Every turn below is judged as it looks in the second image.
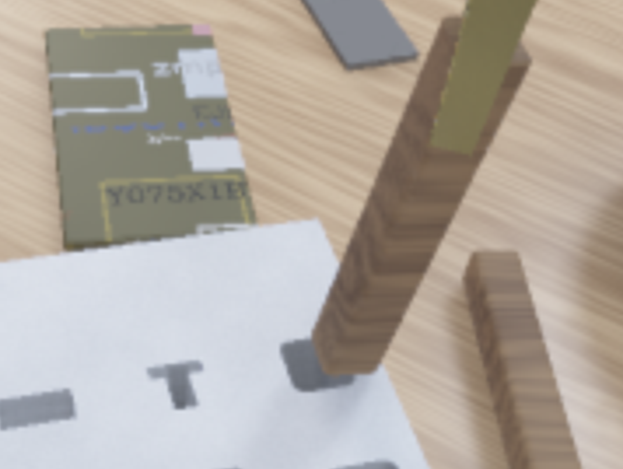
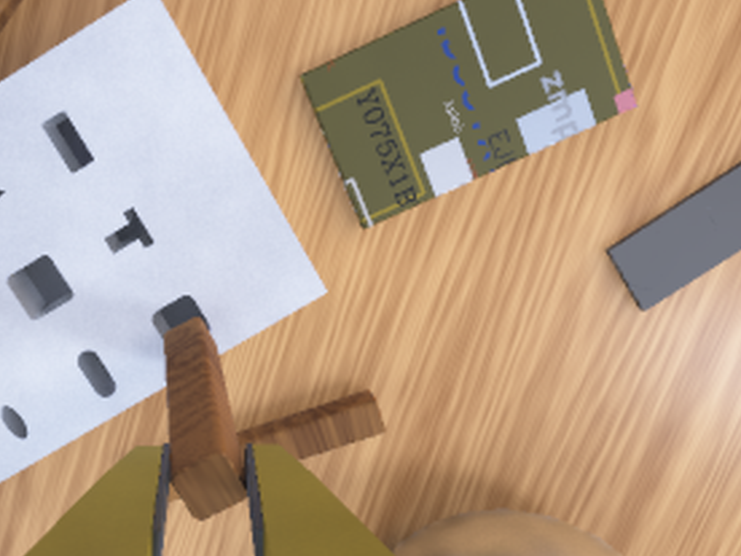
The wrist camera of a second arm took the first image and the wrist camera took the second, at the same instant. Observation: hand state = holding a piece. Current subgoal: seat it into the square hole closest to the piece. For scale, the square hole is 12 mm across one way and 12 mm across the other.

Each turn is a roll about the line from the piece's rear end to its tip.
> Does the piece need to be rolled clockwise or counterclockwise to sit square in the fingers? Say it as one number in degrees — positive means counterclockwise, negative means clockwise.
-28

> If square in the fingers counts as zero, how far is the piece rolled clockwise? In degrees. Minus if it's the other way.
-28
